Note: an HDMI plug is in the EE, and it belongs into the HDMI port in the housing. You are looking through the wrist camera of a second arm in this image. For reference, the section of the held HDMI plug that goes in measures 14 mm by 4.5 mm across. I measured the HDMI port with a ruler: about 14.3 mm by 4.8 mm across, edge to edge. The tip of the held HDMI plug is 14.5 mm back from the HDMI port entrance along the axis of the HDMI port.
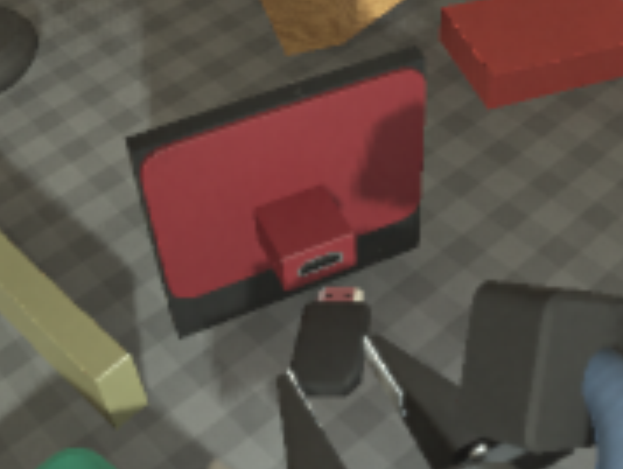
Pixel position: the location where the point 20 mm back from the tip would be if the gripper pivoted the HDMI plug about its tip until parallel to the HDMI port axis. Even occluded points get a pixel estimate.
(369, 338)
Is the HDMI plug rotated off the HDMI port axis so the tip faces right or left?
Right
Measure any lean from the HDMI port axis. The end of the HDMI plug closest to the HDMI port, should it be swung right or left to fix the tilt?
It should be swung left.
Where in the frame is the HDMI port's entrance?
(320, 262)
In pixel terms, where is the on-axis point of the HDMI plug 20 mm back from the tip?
(333, 334)
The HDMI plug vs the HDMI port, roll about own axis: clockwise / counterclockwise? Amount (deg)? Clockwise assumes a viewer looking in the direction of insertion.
Unclear from this view: probably between 20 deg clockwise and 12 deg counterclockwise. I'd look again from closer, or from another side.
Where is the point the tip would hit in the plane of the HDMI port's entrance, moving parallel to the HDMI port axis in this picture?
(322, 261)
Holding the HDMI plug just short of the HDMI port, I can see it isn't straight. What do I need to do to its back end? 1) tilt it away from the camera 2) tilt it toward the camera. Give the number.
1
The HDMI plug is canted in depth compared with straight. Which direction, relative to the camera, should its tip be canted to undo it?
Toward the camera
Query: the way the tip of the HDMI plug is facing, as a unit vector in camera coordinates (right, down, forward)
[0.03, -0.54, 0.84]
